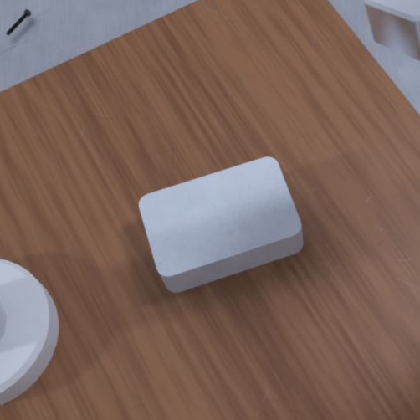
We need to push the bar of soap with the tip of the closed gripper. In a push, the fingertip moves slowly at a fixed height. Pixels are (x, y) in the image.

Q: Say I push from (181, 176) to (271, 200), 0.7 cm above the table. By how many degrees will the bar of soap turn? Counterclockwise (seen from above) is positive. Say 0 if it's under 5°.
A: -23
